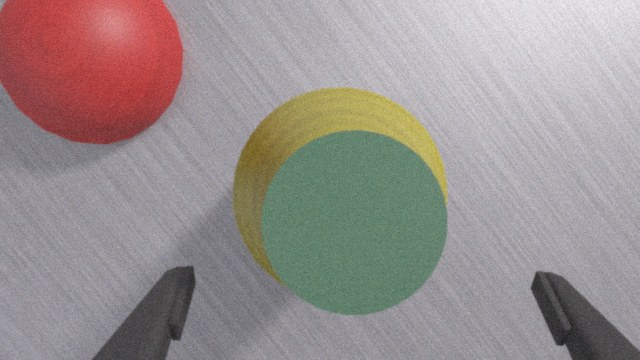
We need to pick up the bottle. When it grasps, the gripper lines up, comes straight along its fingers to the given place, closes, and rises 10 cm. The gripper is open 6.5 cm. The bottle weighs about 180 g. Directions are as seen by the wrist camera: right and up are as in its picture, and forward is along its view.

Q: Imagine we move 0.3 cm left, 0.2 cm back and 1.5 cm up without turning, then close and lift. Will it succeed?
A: Yes

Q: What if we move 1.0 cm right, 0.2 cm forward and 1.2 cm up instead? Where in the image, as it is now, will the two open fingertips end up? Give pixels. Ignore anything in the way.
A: (250, 212) and (580, 218)

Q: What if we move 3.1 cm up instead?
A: (195, 113) and (532, 119)
